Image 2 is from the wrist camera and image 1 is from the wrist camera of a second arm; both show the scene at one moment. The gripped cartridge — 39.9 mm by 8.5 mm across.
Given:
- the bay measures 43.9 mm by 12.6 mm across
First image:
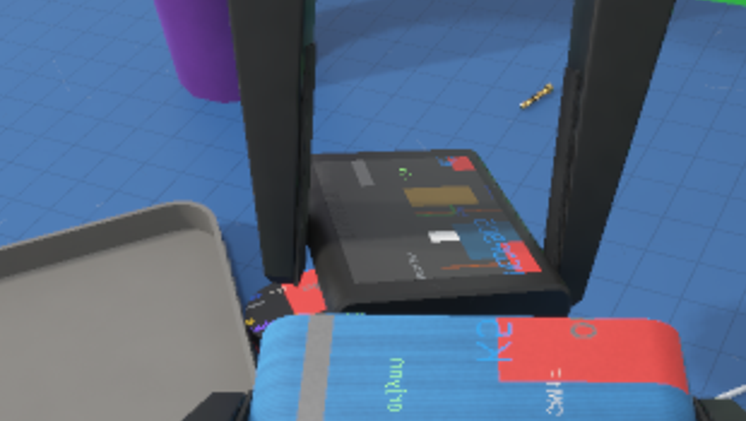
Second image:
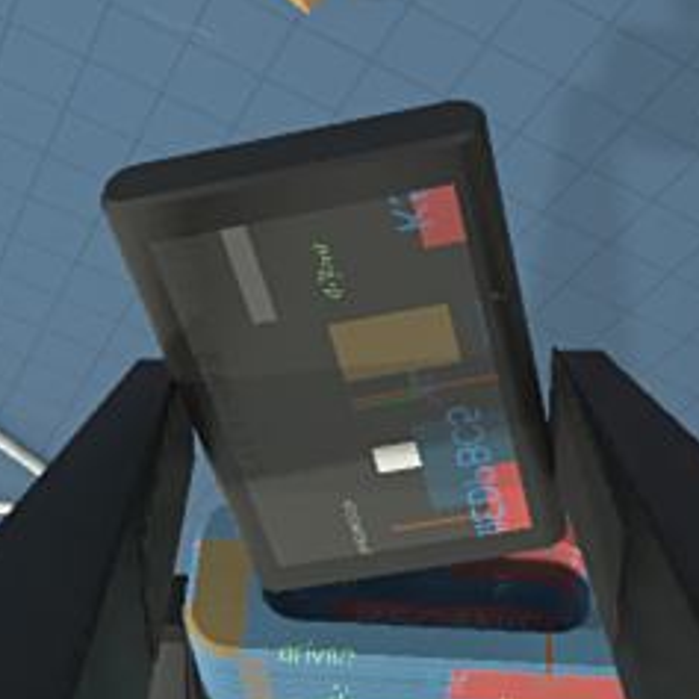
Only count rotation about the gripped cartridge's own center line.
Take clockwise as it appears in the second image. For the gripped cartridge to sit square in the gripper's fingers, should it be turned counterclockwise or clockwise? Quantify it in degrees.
2.1° counterclockwise
